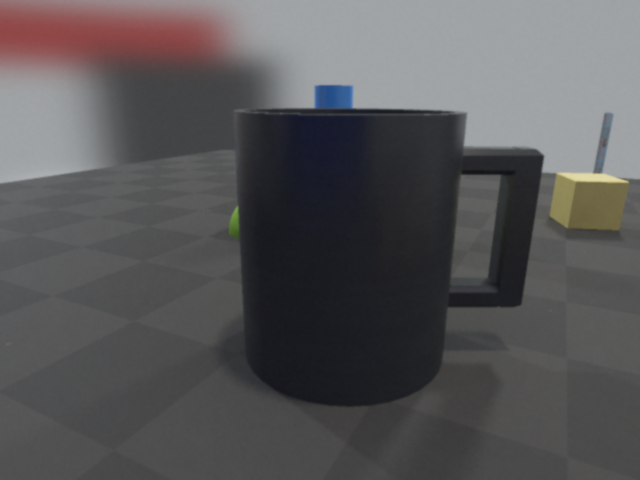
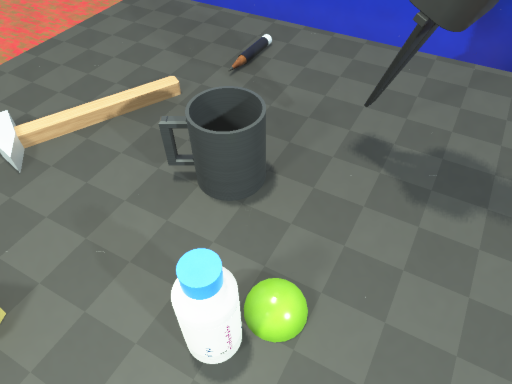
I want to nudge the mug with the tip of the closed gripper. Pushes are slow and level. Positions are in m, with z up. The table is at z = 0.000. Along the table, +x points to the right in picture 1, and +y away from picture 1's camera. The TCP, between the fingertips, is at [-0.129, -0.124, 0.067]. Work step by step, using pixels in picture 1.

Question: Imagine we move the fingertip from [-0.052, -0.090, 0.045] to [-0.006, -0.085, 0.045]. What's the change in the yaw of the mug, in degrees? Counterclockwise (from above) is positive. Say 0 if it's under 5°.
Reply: Center of mass: [361, 253]
Path: [150, 240] to [283, 237]
The line of the push goes through the center of mass.
That leaves almost no lever to turn it.
Answer: 0
